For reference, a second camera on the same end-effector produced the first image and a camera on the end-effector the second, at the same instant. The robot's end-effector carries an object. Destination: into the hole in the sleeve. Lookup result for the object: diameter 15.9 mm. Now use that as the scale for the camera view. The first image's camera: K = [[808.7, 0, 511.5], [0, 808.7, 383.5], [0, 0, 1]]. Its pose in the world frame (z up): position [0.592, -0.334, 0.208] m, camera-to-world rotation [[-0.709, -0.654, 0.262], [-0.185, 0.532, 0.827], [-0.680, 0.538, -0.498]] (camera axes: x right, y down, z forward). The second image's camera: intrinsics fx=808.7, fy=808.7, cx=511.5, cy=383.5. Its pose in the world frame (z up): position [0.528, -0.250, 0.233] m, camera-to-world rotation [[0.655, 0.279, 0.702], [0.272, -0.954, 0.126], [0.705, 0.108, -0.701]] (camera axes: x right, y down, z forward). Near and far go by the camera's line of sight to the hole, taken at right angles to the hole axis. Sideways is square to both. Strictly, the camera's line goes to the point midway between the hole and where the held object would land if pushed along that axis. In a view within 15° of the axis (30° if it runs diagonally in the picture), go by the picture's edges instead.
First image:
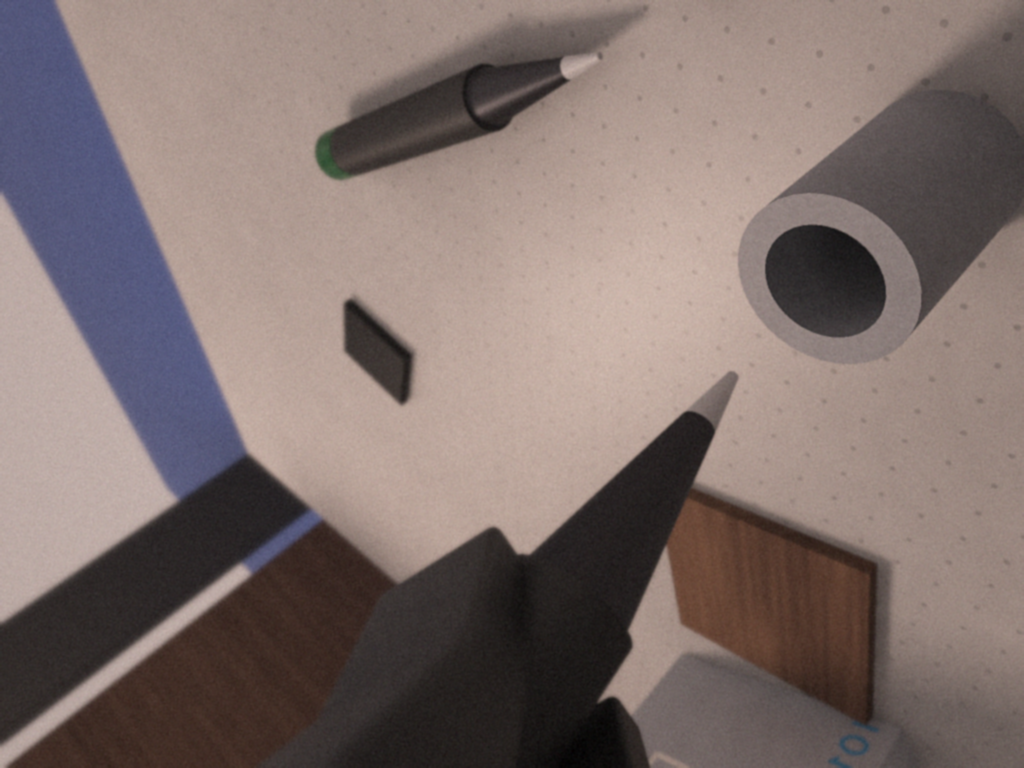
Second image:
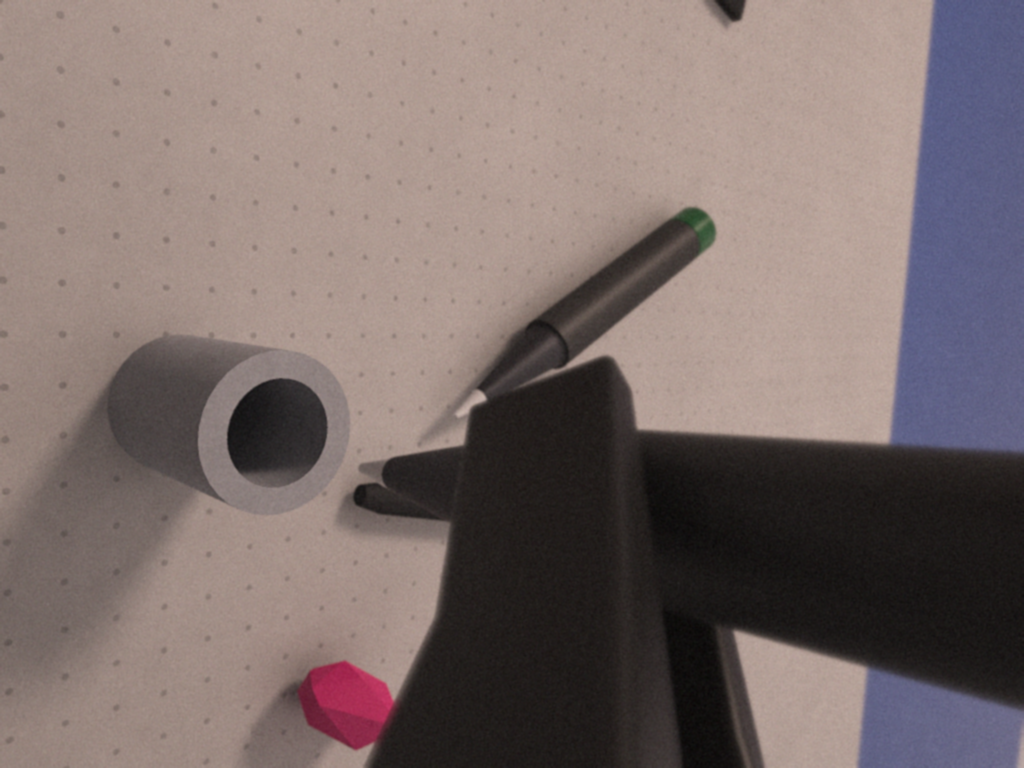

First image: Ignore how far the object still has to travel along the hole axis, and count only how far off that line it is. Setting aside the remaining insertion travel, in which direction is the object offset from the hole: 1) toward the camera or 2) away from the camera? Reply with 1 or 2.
1

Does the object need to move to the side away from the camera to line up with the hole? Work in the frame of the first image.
Yes

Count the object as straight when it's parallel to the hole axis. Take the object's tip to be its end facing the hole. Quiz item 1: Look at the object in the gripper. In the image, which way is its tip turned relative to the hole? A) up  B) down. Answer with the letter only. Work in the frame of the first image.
A

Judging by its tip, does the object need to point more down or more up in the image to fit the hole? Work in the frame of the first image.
down
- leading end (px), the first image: (733, 375)
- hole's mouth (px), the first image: (822, 282)
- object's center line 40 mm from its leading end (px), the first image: (557, 620)
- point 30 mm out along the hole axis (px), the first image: (708, 393)
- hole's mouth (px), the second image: (279, 433)
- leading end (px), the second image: (363, 468)
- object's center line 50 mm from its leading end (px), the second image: (613, 509)
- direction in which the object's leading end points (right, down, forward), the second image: [-0.63, 0.00, 0.78]
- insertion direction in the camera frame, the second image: [-0.70, -0.11, 0.70]
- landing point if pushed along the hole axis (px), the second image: (273, 439)
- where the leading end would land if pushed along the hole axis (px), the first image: (831, 279)
